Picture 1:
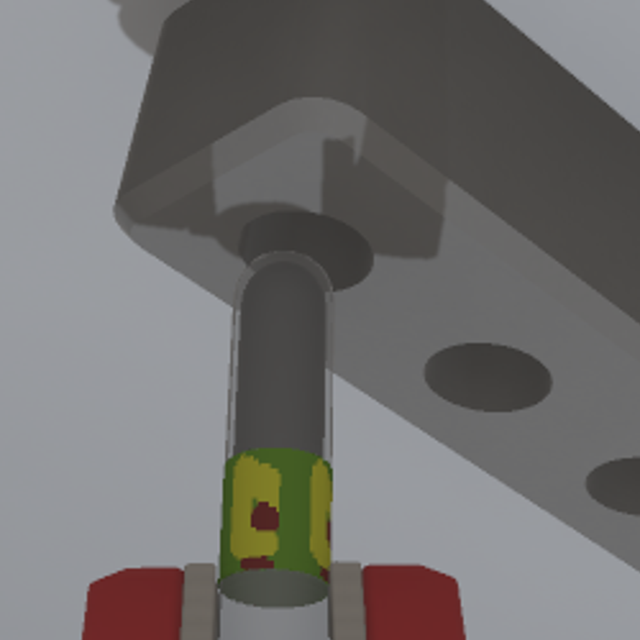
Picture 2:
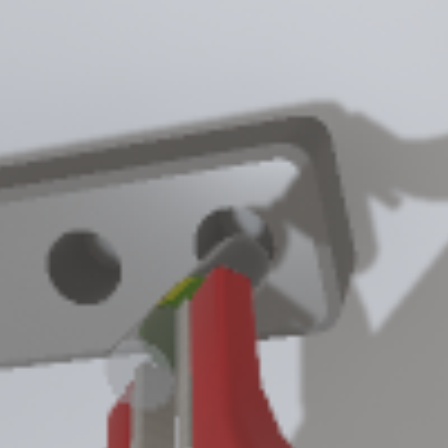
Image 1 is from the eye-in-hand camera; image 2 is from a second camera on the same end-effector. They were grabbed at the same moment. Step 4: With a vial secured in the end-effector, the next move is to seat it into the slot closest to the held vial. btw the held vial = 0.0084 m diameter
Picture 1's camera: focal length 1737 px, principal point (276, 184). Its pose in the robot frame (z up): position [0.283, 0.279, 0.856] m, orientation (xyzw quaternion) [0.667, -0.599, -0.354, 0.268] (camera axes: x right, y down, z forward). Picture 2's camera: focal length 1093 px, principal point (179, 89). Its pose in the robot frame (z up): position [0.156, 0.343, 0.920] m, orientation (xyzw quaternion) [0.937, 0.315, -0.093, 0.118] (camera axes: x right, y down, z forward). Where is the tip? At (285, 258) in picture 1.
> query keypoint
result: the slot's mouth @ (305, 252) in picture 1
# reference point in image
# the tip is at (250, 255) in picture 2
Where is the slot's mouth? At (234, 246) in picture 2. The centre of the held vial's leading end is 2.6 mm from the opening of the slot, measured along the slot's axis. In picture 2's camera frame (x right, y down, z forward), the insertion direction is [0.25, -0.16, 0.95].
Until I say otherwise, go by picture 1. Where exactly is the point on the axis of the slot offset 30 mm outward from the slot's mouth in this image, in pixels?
(249, 571)
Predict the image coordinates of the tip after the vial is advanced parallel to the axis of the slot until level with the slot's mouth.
(289, 233)
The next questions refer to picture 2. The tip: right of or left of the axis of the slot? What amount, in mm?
right, 2.8 mm
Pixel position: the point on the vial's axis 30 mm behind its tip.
(168, 342)
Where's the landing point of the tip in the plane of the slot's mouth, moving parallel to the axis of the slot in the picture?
(253, 249)
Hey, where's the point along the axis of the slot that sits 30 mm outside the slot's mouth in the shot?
(183, 321)
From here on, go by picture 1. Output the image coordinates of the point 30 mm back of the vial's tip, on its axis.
(273, 602)
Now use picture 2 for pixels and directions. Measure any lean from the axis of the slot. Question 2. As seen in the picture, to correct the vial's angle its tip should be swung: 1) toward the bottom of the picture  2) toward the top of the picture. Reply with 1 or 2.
1
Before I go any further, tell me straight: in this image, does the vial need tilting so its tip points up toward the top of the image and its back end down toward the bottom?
No
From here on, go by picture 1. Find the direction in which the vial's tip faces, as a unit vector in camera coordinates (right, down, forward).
[0.03, -0.84, 0.54]
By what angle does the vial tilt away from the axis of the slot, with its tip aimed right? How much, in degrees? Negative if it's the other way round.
-7.4
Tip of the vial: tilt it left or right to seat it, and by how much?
Right by 7.4°
